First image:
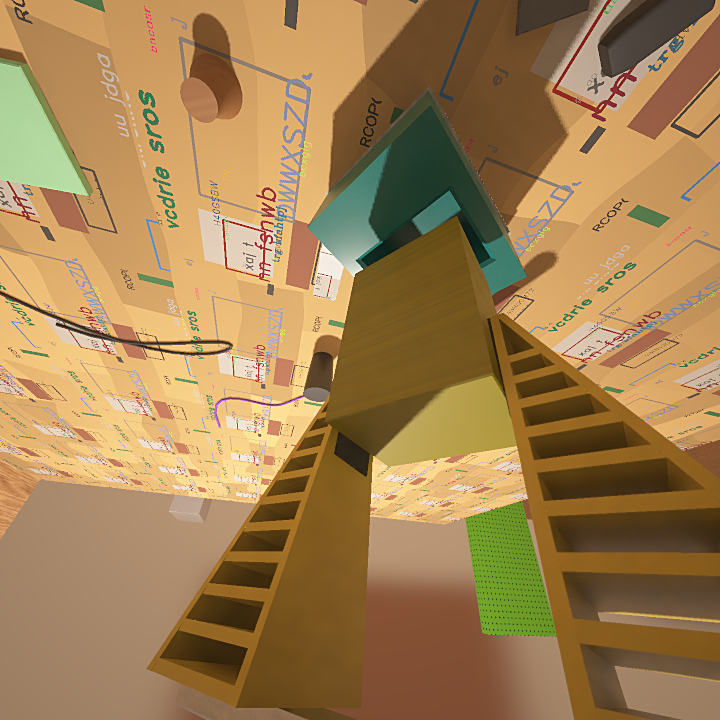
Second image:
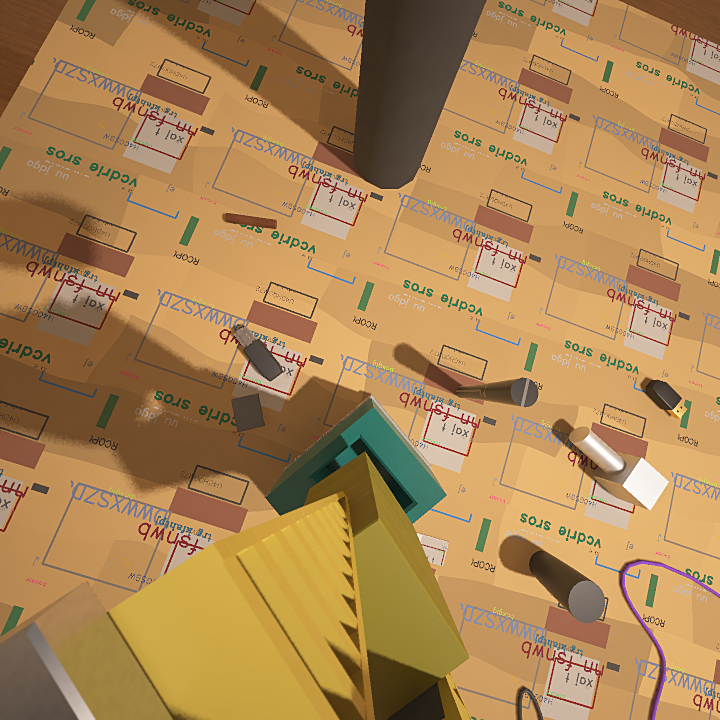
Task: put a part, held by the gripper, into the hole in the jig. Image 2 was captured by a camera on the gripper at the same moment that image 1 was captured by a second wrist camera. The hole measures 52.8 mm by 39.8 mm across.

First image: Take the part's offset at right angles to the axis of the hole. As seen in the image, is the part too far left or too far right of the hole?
Too far left

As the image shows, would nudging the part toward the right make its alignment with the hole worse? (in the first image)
No

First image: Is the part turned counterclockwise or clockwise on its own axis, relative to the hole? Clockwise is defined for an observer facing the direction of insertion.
Clockwise

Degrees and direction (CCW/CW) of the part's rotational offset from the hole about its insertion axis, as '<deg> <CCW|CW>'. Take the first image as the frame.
7 CW

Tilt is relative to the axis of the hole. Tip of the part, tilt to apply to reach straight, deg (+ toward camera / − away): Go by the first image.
-3°

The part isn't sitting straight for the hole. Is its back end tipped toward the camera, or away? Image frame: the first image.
Away

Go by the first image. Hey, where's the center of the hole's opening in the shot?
x=423, y=260

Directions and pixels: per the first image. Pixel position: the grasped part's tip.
x=420, y=278

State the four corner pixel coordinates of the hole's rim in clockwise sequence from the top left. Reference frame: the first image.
x=360, y=260, x=449, y=191, x=491, y=259, x=404, y=310

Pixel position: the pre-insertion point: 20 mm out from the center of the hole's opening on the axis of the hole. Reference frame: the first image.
x=423, y=281

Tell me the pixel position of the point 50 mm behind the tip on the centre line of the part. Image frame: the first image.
x=424, y=357

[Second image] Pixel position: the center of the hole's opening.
x=362, y=490

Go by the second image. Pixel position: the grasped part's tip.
x=361, y=507

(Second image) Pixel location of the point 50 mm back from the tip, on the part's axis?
x=367, y=561

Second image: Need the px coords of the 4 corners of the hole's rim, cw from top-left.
x=311, y=478, x=359, y=438, x=413, y=503, x=365, y=544

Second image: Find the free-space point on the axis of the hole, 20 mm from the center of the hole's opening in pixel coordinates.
x=362, y=505

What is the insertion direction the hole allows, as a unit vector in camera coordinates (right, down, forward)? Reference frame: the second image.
[0.01, 0.01, 1.00]

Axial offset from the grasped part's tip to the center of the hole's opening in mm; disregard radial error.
18.2 mm

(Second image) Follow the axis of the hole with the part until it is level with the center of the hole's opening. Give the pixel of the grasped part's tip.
x=362, y=493

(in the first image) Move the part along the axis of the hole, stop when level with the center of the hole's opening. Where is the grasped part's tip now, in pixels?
x=420, y=259

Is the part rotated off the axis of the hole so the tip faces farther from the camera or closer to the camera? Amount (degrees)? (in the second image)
Farther, 2°

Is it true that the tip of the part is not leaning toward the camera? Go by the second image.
Yes
